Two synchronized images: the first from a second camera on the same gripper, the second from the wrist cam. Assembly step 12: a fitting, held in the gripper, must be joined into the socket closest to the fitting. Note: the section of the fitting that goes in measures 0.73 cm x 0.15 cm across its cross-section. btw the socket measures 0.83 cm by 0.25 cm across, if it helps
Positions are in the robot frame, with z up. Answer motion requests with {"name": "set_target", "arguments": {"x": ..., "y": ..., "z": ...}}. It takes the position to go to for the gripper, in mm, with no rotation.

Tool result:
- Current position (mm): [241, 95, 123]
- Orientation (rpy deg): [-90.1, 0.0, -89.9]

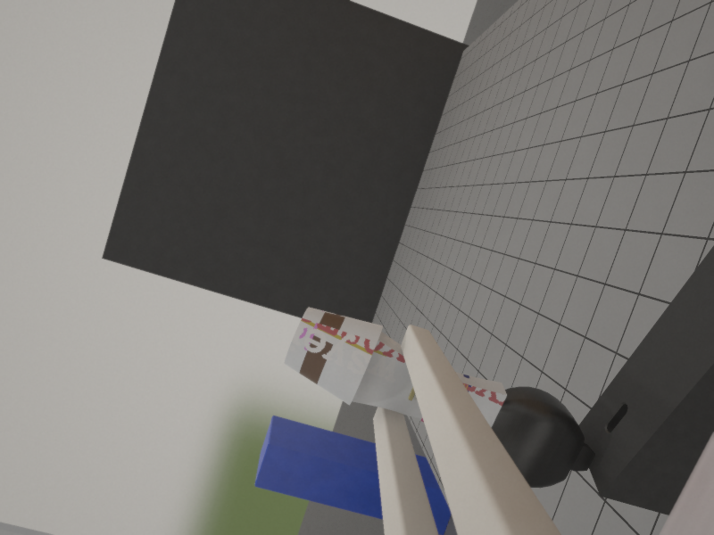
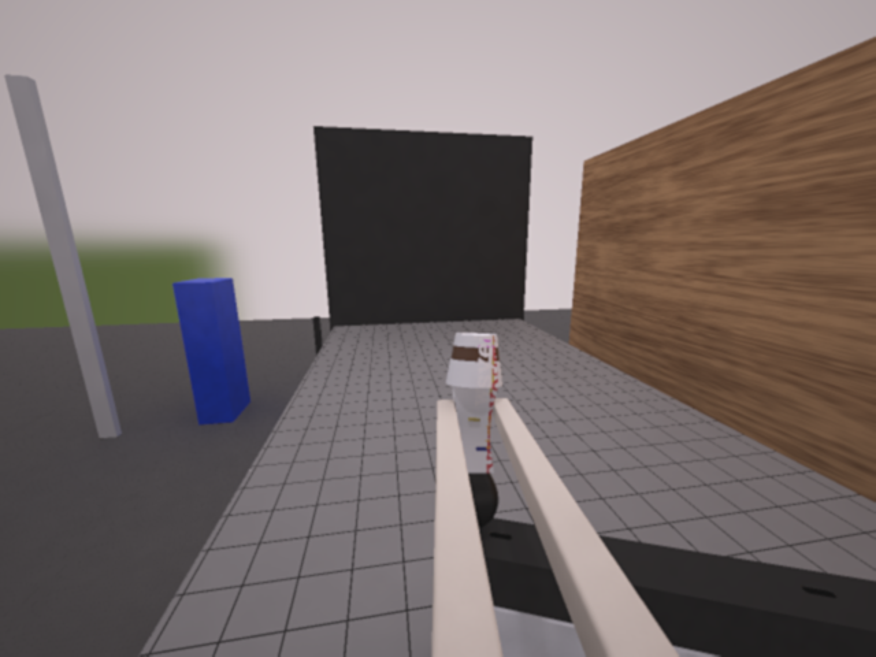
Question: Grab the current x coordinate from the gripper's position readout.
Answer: 241

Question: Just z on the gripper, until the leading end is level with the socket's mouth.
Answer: {"name": "set_target", "arguments": {"x": 241, "y": 95, "z": 123}}

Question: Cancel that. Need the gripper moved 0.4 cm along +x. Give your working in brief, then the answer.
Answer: Now at [241, 95, 123]
Move by [4, 0, 0]
x: 241 + 4 = 245
y: 95 + 0 = 95
z: 123 + 0 = 123
Answer: {"name": "set_target", "arguments": {"x": 245, "y": 95, "z": 123}}
